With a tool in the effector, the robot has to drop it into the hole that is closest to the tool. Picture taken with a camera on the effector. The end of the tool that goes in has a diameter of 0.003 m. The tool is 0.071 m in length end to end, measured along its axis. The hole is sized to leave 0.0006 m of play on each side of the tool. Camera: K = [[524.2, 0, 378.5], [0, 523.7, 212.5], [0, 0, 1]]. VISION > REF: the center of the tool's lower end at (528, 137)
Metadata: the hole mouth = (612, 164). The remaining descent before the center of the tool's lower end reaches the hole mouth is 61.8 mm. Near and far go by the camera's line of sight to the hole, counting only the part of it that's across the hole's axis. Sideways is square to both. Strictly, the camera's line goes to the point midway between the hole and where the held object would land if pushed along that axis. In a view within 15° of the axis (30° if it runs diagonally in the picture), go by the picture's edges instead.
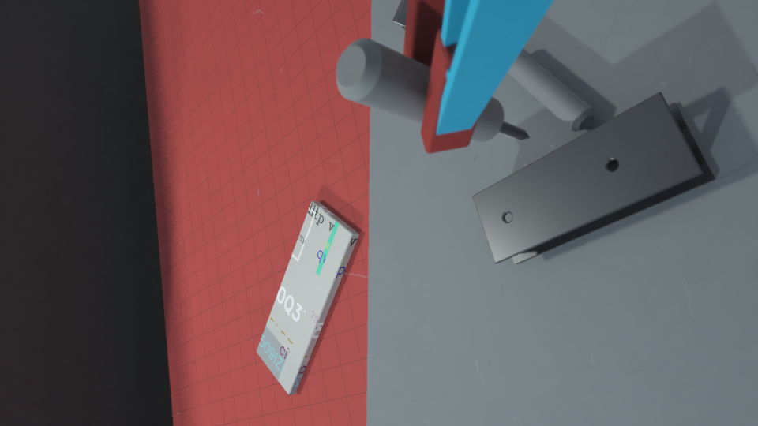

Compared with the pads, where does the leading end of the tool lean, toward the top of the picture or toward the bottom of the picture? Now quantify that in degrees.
3° up
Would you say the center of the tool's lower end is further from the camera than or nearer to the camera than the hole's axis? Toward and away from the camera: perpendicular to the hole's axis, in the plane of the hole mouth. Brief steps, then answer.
Leading end at (528, 137), hole at (612, 164)
Gap along the axis ≈ 61.8 mm
Pushed straight in, it lands at (613, 168)
Its miss has a component of 3.1 px nearer to the camera
Scale that way ≈ 2.71 px/mm
Offset = 3.1 / 2.71 = 1.1 mm
Answer: nearer
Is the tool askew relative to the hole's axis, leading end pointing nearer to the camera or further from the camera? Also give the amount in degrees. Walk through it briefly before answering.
Leading end at (528, 137)
50 mm back along its center line: (421, 94)
If it were straight, that would be at (411, 94)
The difference has a component of 9.3 px nearer to the camera
At about 3.41 px/mm, that's 9.3 / 3.41 = 2.7 mm
Its tail end leans asin(2.7 / 50) = 3° that way, so its leading end points further from the camera
Answer: 3° further
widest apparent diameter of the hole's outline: 12 px
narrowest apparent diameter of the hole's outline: 11 px
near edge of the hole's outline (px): (617, 166)
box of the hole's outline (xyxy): [606, 159, 617, 170]
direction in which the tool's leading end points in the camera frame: [0.66, 0.07, 0.75]
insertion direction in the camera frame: [0.70, 0.08, 0.71]
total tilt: 3°
